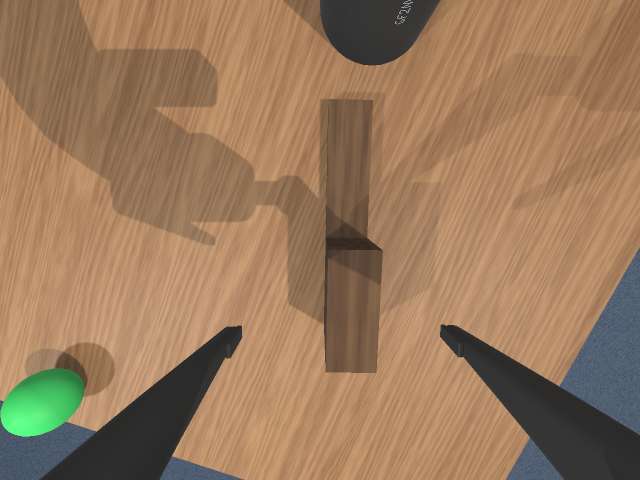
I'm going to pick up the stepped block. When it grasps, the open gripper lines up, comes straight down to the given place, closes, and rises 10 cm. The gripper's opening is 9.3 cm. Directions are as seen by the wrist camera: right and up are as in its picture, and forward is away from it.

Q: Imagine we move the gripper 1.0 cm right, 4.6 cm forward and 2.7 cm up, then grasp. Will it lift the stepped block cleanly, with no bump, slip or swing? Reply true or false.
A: true

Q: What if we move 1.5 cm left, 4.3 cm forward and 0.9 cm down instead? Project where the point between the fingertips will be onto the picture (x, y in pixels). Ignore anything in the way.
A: (312, 321)

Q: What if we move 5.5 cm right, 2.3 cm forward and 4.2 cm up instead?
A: (436, 240)

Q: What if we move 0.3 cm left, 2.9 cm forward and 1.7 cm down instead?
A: (332, 342)

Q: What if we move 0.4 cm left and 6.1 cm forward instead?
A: (328, 300)

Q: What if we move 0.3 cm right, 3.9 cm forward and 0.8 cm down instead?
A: (340, 322)

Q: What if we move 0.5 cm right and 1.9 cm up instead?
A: (352, 289)

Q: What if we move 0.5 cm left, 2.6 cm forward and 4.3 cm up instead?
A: (328, 239)
